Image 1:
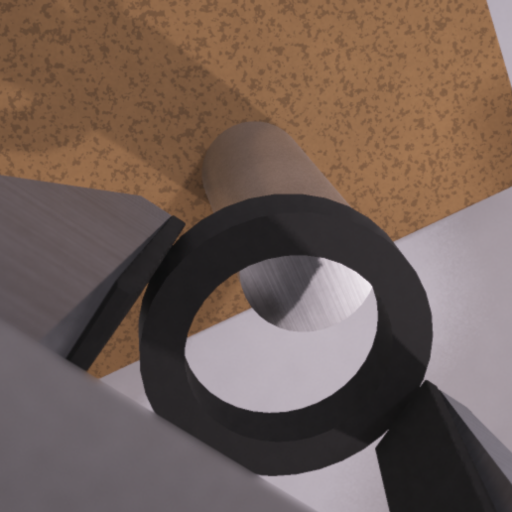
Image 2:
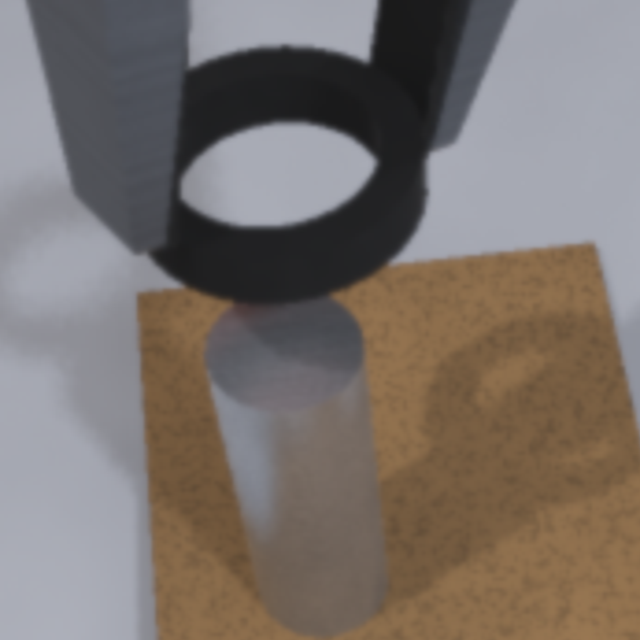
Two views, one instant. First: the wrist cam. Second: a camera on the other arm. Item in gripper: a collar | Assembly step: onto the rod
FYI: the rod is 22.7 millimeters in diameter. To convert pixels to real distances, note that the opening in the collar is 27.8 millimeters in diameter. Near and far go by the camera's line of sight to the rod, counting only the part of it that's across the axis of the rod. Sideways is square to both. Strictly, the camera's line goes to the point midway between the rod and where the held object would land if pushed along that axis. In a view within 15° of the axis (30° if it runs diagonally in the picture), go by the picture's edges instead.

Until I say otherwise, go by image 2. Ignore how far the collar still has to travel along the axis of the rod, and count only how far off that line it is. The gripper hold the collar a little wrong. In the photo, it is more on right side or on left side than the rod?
Right side
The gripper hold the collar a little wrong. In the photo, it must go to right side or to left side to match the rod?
Left side
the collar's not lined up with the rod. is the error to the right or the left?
to the right
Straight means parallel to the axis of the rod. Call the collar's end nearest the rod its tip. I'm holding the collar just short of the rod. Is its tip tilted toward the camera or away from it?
Toward the camera.
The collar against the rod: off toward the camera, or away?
away
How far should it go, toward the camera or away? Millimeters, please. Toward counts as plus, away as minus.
+7.8 mm
